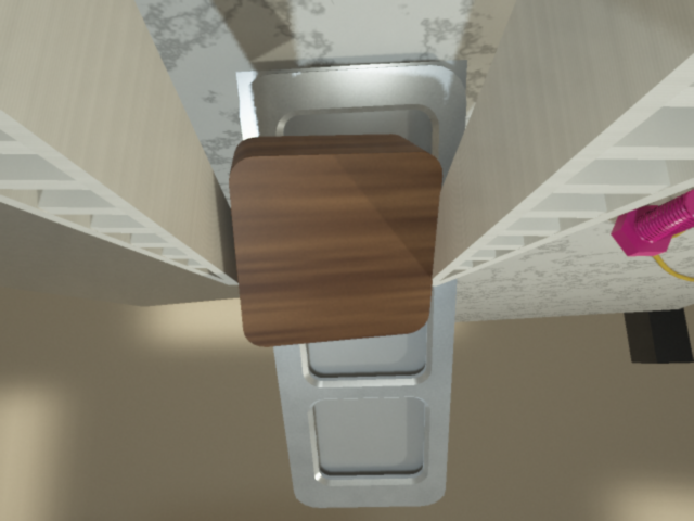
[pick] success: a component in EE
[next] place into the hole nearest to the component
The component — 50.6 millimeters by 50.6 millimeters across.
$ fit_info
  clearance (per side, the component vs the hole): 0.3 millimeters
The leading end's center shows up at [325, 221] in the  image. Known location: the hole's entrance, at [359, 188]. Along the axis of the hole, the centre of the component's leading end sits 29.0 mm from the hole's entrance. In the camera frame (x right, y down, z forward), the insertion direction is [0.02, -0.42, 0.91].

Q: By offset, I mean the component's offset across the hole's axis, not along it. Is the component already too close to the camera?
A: No

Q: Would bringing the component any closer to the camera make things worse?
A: No

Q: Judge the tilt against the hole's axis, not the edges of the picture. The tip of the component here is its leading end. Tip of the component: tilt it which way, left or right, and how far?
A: 11° to the right

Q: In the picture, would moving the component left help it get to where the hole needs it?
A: No

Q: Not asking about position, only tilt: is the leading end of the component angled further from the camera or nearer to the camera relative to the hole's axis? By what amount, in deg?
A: 2° further

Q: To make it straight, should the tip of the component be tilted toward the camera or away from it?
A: The tip should be tilted 2° toward the camera.

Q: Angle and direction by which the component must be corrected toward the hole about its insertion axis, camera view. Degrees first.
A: 4° counterclockwise

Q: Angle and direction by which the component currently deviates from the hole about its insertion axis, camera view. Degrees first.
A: 4° clockwise
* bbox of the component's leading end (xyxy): [231, 133, 412, 301]
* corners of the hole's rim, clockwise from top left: [279, 117], [433, 109], [430, 251], [294, 256]
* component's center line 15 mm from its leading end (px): [332, 239]
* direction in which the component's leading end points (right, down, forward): [-0.17, -0.41, 0.90]
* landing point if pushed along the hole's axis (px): [330, 192]
